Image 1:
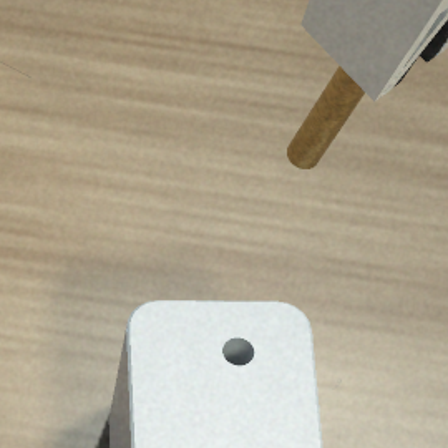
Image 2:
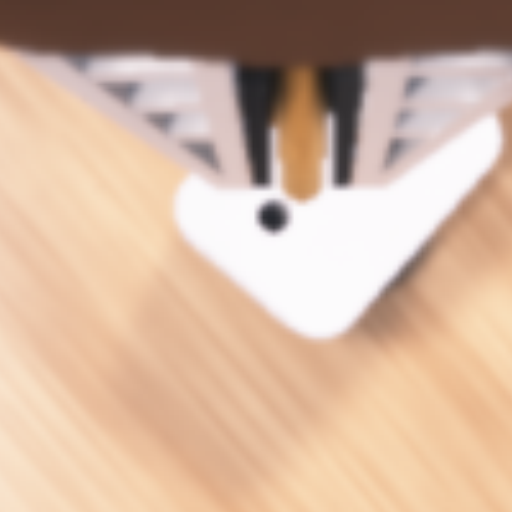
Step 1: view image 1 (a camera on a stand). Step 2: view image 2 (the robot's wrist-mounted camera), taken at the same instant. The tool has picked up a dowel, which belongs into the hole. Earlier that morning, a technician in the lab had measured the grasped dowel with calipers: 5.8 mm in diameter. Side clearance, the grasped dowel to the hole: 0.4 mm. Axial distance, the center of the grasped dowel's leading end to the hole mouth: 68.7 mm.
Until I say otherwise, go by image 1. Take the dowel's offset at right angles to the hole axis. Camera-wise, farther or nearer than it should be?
Nearer
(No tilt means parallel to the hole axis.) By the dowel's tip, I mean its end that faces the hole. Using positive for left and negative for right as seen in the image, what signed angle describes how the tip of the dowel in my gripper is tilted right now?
9.6°
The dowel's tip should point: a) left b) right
b
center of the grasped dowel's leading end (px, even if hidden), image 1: (301, 156)
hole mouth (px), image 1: (238, 351)
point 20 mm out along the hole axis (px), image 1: (254, 301)
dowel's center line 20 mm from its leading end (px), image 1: (345, 90)
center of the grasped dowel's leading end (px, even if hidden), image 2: (302, 183)
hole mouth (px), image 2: (273, 216)
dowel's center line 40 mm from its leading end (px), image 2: (301, 92)
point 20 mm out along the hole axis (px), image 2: (279, 209)
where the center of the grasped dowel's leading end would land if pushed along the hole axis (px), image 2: (276, 213)
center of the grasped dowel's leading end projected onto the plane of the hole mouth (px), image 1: (238, 354)
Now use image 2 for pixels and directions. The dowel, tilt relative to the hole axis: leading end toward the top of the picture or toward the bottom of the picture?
down
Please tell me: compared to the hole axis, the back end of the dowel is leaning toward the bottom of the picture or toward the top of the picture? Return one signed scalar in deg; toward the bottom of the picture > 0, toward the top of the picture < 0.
-8.9
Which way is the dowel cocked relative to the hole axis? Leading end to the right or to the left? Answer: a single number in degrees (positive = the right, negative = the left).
3.8
